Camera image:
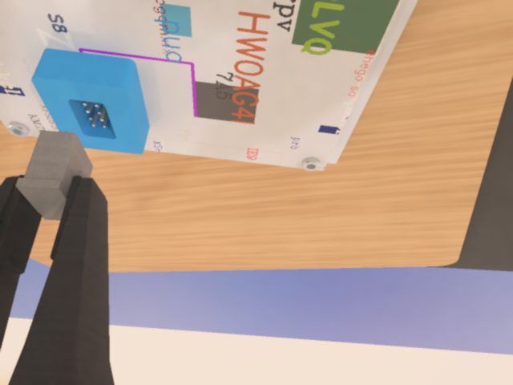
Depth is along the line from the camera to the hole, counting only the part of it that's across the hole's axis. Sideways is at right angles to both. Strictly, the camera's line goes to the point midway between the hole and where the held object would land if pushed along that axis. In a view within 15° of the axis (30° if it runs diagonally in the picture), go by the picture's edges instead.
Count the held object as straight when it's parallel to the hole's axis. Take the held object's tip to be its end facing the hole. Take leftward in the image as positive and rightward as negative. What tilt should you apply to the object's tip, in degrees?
-2°
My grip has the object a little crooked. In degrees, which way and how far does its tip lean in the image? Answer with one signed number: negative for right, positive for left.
2°
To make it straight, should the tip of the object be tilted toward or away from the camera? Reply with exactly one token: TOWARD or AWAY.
TOWARD
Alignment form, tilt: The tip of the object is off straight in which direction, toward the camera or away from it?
The tip is off straight by 3° away from the camera.
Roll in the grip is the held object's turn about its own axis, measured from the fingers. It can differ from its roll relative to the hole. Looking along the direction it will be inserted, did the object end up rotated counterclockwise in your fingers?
No
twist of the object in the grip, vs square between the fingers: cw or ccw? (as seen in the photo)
cw
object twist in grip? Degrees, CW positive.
+5°
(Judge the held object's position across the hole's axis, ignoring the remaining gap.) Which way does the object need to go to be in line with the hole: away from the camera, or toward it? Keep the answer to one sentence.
It needs to go away from the camera.
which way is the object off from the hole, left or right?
left
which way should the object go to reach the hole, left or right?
right
